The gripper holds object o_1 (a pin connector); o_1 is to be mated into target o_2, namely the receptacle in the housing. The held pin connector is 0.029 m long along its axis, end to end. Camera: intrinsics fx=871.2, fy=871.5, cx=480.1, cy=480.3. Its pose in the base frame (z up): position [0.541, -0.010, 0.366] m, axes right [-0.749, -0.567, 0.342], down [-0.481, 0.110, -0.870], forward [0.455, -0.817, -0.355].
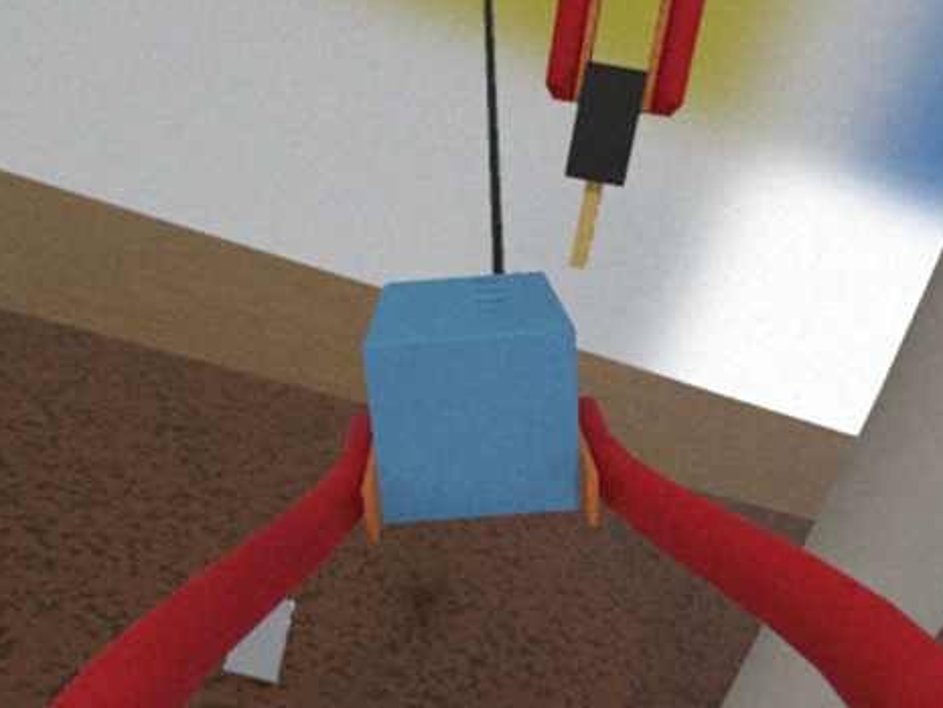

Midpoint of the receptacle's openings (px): (489, 293)
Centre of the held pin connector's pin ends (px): (580, 258)
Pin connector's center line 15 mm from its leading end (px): (599, 166)
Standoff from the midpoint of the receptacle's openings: 5 mm
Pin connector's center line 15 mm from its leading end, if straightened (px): (578, 165)
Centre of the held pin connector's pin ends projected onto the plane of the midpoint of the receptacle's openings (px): (580, 288)

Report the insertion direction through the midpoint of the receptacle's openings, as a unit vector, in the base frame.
[-0.31, -0.26, -0.91]

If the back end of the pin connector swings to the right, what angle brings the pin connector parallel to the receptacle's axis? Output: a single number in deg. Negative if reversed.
-13

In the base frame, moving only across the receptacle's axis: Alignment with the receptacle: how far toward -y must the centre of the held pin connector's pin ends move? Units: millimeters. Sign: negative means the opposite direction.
-8

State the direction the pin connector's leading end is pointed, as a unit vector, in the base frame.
[-0.15, -0.11, -0.98]

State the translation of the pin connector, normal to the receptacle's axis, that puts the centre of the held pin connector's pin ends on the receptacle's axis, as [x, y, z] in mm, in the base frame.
[11.7, 8.4, -6.4]

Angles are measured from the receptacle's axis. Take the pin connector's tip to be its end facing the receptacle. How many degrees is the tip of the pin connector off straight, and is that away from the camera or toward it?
2°, toward the camera

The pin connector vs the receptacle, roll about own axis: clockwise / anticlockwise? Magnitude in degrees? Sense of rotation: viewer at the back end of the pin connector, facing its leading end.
Clockwise, 10°
